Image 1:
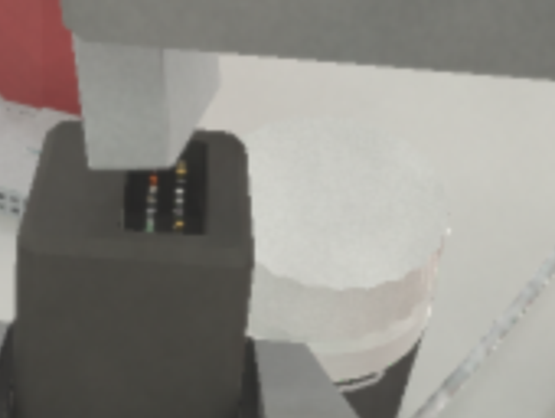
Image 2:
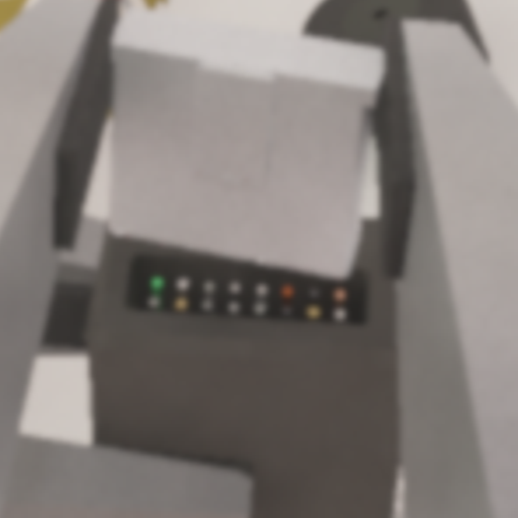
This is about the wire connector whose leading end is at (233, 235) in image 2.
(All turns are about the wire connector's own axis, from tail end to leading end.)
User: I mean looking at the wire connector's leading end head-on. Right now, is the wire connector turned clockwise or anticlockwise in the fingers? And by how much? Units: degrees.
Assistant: Anticlockwise, 11°
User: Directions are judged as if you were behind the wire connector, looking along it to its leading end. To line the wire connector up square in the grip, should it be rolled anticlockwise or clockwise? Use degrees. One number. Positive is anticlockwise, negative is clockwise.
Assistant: +11
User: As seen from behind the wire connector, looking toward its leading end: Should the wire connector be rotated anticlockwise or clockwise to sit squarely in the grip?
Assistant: Anticlockwise
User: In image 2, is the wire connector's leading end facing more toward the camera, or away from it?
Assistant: Away
